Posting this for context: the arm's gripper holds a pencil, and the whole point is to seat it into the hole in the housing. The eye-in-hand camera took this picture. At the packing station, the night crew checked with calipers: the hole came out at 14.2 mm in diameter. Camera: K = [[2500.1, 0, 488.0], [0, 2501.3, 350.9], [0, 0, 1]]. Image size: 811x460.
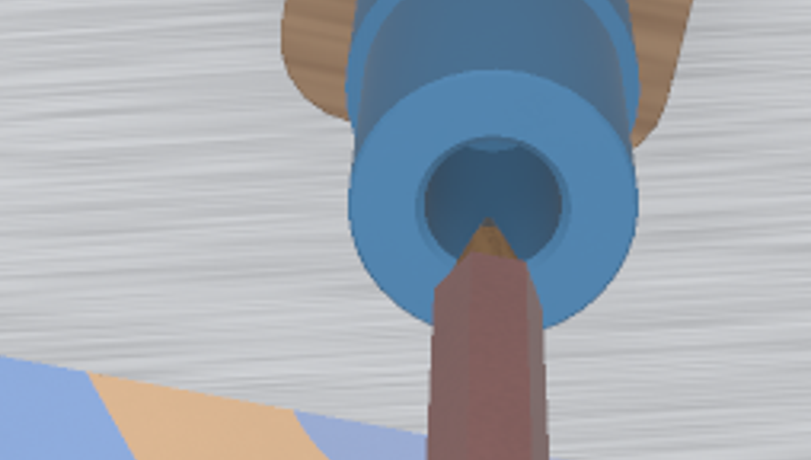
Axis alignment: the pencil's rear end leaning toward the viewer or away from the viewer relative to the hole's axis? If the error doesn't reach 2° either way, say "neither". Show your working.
Leading end at (488,222)
30 mm back along its center line: (488,355)
If it were straight, that would be at (488,355)
The difference has a component of 0.0 px away from the viewer
At about 10.12 px/mm, that's 0.0 / 10.12 = 0.0 mm
Its rear end leans asin(0.0 / 30) = 0° that way
Final answer: neither
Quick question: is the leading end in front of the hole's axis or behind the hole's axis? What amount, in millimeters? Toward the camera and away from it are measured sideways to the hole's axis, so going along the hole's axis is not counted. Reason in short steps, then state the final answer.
Leading end at (488,222), hole at (493,209)
Gap along the axis ≈ 7.1 mm
Pushed straight in, it lands at (488,194)
Its miss has a component of 14.1 px toward the viewer
Scale that way ≈ 9.05 px/mm
Offset = 14.1 / 9.05 = 1.6 mm
Final answer: 1.6 mm in front
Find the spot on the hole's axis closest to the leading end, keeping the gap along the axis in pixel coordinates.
(493,236)
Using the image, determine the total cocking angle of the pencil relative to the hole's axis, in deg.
0
